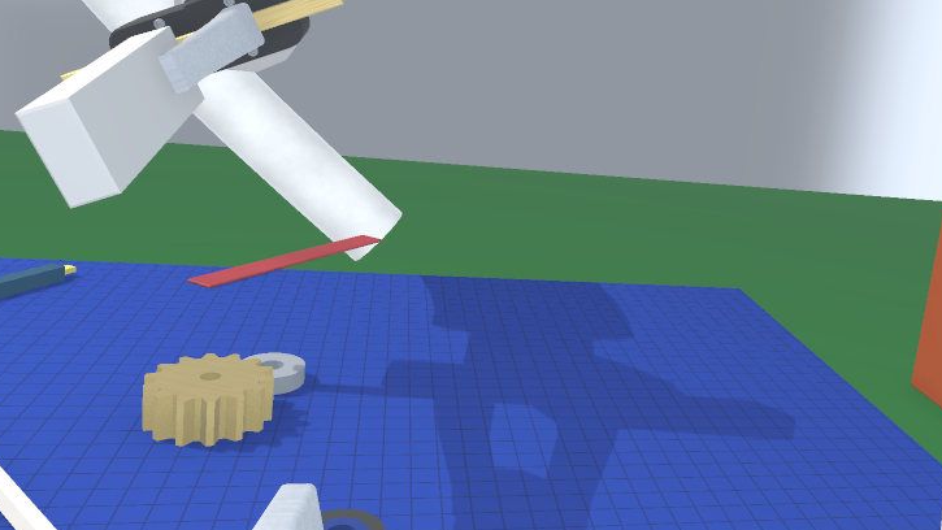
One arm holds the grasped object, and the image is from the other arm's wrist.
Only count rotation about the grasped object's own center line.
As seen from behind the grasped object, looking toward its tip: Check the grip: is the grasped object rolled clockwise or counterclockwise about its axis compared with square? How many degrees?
1.9° counterclockwise
